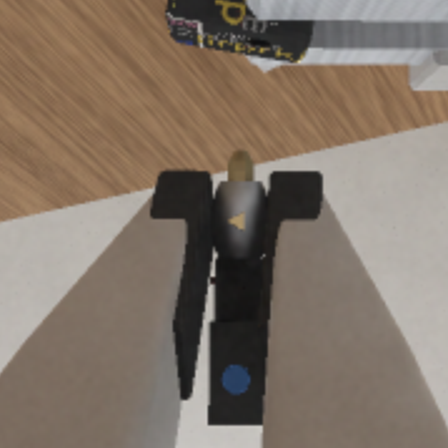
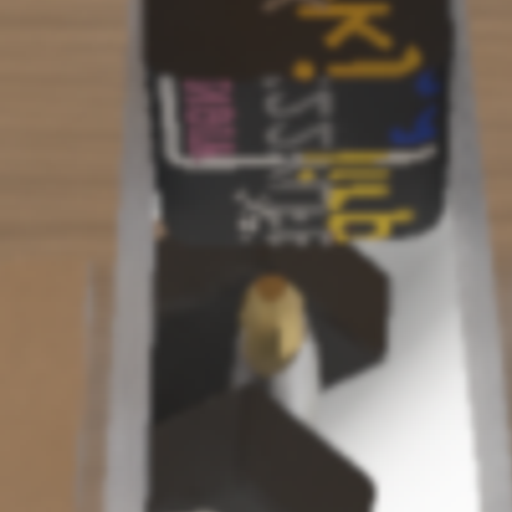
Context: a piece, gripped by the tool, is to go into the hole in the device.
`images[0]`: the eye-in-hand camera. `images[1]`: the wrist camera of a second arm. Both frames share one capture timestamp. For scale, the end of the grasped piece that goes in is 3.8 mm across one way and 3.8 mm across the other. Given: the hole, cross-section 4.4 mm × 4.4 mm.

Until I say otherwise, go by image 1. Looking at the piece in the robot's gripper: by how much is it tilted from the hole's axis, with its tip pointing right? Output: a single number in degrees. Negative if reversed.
-8
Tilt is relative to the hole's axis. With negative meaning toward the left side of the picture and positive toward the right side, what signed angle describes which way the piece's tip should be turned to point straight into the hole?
+8°
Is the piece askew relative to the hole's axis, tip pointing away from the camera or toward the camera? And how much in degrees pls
0 deg
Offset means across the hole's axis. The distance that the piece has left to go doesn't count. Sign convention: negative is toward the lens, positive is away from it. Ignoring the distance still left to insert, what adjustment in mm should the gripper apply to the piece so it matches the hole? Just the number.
1.0
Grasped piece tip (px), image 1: (241, 151)
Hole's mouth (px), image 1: (258, 43)
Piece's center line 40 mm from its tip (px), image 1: (238, 418)
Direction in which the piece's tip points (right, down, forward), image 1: [0.00, -0.99, 0.10]
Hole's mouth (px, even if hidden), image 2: (281, 134)
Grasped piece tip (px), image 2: (271, 288)
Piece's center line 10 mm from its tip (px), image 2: (275, 385)
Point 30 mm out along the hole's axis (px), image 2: (290, 385)
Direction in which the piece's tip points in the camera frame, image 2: [-0.02, -0.79, -0.62]
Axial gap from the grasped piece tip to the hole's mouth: 17.4 mm
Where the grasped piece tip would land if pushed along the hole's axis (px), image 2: (264, 135)
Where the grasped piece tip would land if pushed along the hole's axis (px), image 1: (258, 41)
